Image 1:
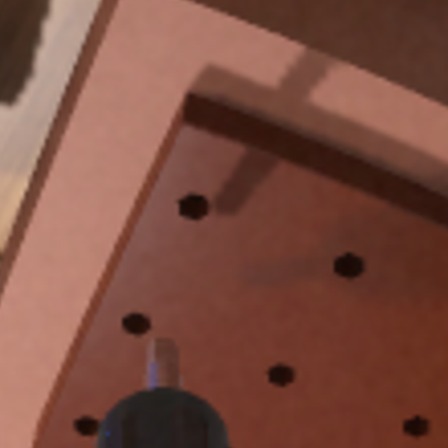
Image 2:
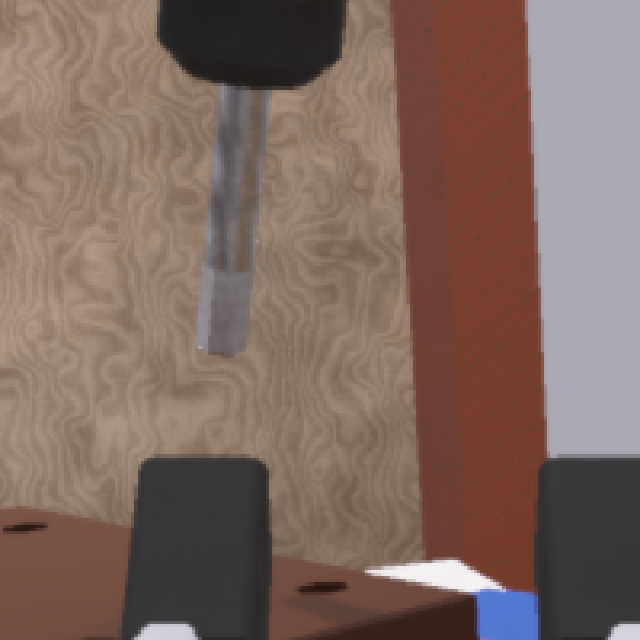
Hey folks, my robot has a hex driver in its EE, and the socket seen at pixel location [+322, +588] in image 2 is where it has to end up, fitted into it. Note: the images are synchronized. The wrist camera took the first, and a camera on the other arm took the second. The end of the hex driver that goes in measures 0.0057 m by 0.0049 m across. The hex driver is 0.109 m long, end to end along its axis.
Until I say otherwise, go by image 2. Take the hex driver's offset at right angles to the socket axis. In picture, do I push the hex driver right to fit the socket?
Yes
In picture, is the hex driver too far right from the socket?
No
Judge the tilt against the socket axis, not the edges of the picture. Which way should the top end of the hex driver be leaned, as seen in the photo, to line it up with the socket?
Left
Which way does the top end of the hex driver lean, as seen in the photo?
Right
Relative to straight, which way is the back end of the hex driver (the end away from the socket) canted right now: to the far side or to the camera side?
Camera side
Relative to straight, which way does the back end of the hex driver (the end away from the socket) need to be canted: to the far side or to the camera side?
Far side
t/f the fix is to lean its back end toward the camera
false
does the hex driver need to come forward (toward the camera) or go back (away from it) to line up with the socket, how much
forward, 9.9 mm
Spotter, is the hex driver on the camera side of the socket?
No
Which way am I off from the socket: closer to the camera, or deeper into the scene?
Deeper into the scene.
